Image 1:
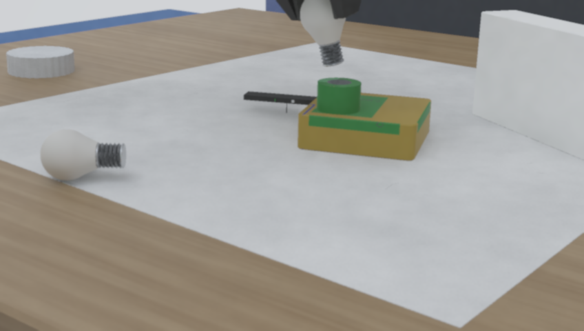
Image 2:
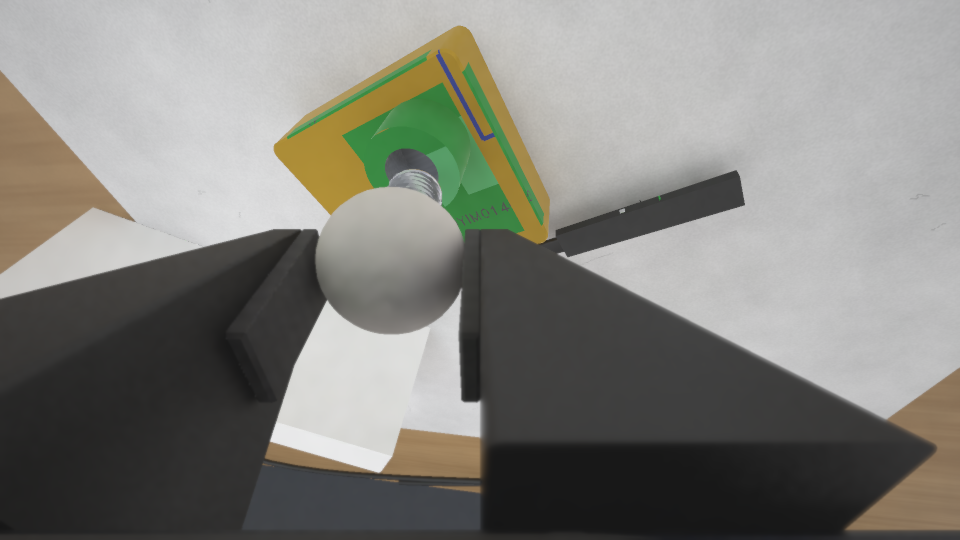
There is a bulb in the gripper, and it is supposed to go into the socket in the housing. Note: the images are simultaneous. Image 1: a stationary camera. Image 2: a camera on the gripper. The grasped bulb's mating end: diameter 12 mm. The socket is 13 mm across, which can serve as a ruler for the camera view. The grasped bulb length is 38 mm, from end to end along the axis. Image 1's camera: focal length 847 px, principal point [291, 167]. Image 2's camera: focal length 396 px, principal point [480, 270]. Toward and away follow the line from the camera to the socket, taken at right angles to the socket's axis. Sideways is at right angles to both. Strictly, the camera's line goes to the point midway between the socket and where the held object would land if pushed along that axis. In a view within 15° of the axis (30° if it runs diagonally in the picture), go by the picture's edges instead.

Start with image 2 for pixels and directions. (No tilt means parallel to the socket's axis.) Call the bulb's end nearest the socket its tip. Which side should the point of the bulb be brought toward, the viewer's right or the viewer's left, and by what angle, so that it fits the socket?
The viewer's right, 2.6°
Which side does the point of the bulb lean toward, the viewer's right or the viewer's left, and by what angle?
The viewer's left, 2.6°
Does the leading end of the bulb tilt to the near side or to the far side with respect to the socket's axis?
far side
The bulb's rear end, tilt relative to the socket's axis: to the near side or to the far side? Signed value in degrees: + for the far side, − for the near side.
-13.8
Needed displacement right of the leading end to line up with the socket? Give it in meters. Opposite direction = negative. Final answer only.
-0.003
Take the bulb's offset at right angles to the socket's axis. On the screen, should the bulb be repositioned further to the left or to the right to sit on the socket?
It should be repositioned further to the left.
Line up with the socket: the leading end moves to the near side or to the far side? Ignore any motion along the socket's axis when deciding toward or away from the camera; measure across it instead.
far side
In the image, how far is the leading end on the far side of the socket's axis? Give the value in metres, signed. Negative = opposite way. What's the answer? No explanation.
-0.003
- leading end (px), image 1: [333, 63]
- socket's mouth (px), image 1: [339, 82]
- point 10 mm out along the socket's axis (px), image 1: [340, 63]
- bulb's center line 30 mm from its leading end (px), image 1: [321, 7]
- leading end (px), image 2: [415, 194]
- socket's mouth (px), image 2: [411, 173]
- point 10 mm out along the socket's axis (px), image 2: [399, 198]
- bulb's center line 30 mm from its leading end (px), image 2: [389, 274]
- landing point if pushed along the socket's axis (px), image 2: [426, 170]
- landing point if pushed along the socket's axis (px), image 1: [332, 81]
